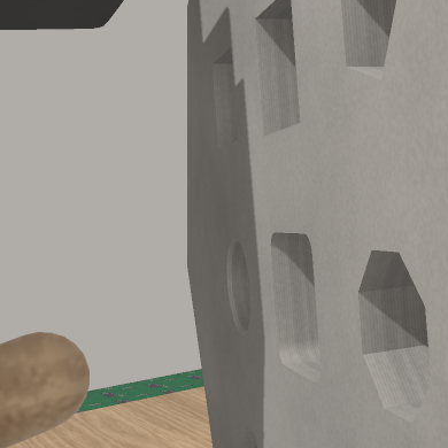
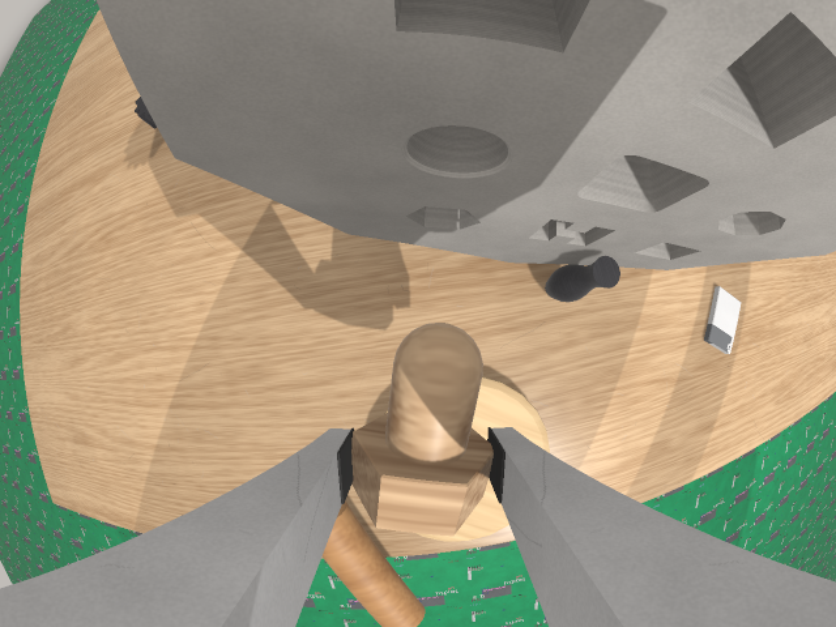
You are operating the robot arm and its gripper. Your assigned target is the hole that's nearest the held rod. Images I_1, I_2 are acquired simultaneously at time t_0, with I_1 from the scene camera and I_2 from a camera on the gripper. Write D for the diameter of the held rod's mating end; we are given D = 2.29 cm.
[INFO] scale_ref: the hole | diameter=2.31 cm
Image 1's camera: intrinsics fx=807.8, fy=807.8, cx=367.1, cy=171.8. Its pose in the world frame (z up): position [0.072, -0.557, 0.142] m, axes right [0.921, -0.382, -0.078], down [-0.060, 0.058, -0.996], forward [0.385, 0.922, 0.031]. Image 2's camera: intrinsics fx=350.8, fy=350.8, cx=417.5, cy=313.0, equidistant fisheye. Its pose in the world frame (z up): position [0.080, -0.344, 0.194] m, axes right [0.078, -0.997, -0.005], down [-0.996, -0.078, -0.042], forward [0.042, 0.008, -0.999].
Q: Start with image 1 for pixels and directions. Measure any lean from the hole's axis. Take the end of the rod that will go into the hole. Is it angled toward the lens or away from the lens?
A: Toward the lens
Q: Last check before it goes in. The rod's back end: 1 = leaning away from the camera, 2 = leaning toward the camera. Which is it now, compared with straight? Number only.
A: 1
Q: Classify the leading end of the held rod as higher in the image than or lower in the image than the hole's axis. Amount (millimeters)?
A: lower, 13.9 mm
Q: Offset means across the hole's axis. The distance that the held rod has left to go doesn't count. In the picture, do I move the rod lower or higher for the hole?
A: Move it higher in the picture.
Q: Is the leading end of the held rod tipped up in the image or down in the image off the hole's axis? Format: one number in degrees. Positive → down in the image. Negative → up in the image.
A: -14
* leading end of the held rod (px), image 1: (86, 362)
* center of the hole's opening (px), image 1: (238, 286)
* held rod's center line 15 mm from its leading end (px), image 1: (22, 387)
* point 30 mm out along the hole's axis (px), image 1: (117, 300)
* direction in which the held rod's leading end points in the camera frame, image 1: [0.89, -0.32, 0.33]
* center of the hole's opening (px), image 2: (457, 155)
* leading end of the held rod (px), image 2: (444, 325)
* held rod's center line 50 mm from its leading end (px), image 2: (418, 484)
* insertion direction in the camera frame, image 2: [0.08, -1.00, 0.04]
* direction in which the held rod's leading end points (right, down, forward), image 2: [0.13, -0.97, -0.22]
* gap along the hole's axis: 38.2 mm
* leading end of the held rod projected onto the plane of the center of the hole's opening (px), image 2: (454, 179)
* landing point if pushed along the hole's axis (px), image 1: (242, 340)
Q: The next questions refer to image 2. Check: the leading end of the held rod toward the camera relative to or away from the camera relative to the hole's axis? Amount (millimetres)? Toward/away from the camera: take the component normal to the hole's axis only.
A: away, 13.9 mm
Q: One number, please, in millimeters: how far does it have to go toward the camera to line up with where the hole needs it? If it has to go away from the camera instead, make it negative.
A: +13.9 mm
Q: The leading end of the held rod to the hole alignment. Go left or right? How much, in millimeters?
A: right, 0.4 mm
